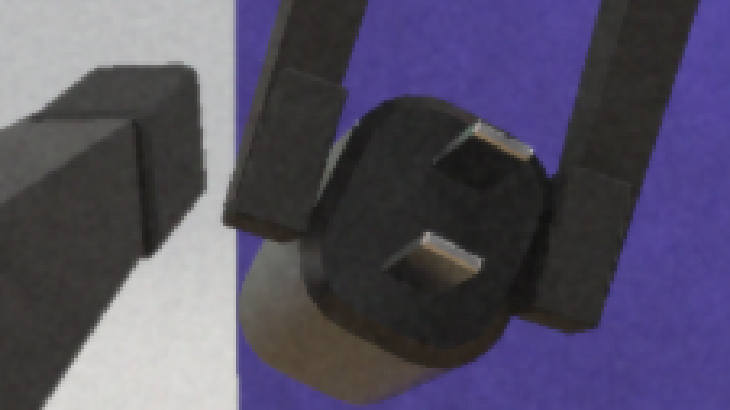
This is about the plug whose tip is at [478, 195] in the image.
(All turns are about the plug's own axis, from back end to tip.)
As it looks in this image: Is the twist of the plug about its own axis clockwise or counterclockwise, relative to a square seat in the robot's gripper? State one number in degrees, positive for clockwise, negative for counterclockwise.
+10
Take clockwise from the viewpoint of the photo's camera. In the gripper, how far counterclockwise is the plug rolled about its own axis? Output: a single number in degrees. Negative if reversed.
-10
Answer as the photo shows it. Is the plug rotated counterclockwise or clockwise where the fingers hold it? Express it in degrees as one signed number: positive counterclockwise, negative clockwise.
-10
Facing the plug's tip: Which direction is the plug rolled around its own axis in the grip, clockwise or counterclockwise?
Clockwise
